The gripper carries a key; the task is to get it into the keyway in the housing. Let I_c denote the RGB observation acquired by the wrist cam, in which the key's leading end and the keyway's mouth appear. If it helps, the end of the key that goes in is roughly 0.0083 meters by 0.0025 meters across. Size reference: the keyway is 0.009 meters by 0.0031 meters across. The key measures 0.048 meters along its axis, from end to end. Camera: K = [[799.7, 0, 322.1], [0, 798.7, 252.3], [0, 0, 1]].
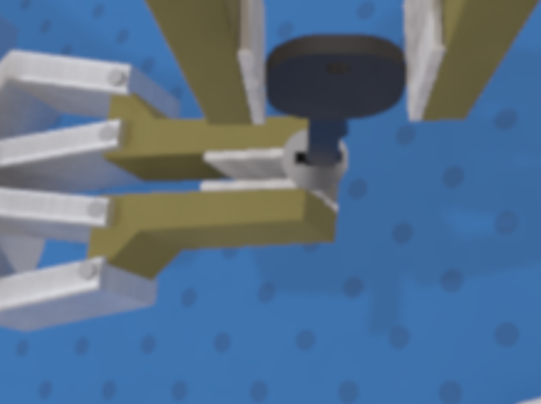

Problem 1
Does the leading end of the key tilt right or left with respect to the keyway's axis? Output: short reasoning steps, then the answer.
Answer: Leading end at [325, 161]
30 mm back along its center line: [333, 95]
If it were straight, that would be at [328, 106]
The difference has a component of 4.8 px right
At about 5.67 px/mm, that's 4.8 / 5.67 = 0.8 mm
Its back end leans asin(0.8 / 30) = 2° that way, so its leading end points left
Final answer: left

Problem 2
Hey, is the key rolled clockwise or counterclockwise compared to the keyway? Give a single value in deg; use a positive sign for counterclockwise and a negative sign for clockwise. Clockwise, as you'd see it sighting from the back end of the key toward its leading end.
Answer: 6

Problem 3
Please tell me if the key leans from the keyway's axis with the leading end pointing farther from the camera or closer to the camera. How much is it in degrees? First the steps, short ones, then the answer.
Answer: If it were straight, the key would be seen about 19° from end-on
It's seen about 23° from end-on
Its back end leans 23 - 19 = 4° farther from the camera, so its leading end points closer to the camera
Final answer: 4° closer

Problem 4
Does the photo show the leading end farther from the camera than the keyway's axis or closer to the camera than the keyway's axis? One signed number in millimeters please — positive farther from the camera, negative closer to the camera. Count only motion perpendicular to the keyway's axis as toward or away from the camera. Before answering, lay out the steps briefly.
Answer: Leading end at [325, 161], keyway at [314, 159]
Gap along the axis ≈ 2.0 mm
Pushed straight in, it lands at [324, 164]
Its miss has a component of 5.3 px closer to the camera
Scale that way ≈ 4.41 px/mm
Offset = 5.3 / 4.41 = 1.2 mm
Final answer: -1.2
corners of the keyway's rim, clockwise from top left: [294, 150], [336, 154], [335, 168], [293, 164]
